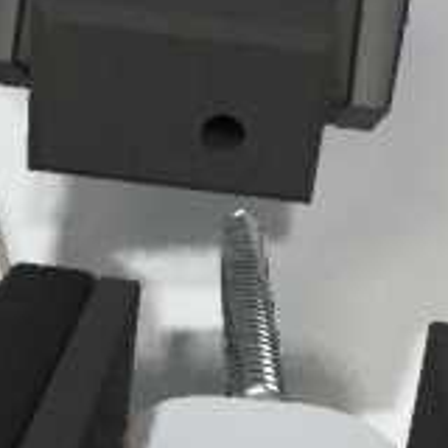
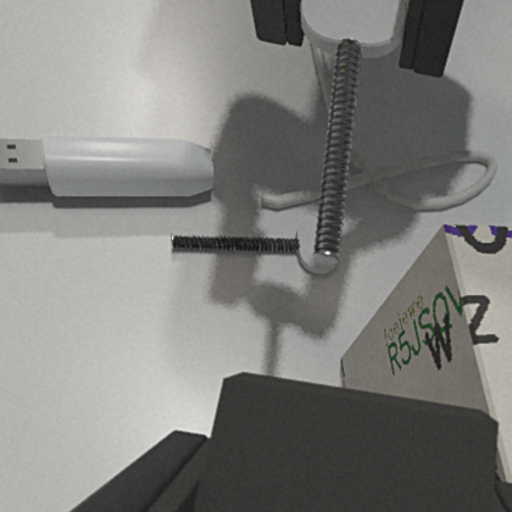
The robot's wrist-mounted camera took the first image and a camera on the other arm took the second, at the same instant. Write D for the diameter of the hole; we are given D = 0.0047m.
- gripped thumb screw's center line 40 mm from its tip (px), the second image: [354, 6]
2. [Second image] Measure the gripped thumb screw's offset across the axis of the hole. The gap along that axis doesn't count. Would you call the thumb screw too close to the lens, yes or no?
Yes
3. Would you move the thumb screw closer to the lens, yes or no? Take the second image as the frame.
No
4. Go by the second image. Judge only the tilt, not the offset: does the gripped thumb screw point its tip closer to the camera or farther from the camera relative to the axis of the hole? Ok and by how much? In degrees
farther, 9°
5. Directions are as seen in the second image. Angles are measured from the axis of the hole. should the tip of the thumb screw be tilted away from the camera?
no
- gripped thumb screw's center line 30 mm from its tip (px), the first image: [255, 392]
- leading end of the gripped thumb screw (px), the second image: [325, 260]
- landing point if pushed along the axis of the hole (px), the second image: [299, 402]
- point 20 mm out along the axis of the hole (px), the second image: [341, 276]
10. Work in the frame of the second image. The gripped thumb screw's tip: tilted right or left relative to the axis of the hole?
right
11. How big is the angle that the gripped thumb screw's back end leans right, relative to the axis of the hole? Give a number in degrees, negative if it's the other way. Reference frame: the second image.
-3
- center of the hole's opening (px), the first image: [222, 135]
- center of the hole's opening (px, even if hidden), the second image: [319, 407]
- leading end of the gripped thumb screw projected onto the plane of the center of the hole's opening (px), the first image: [248, 130]
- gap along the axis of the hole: 21.7 mm
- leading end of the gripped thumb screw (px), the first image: [240, 231]
